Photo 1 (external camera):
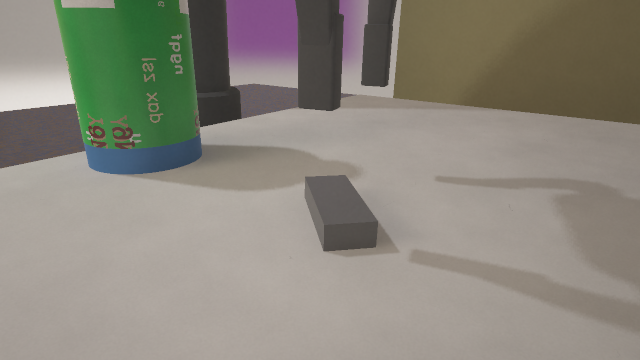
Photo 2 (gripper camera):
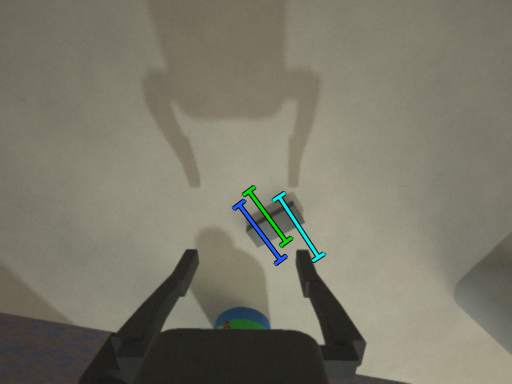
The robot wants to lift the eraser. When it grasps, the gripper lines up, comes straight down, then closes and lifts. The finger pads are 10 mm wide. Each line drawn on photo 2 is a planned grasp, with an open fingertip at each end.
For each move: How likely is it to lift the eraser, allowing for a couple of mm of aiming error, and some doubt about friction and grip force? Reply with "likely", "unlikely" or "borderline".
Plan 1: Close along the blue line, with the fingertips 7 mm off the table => likely
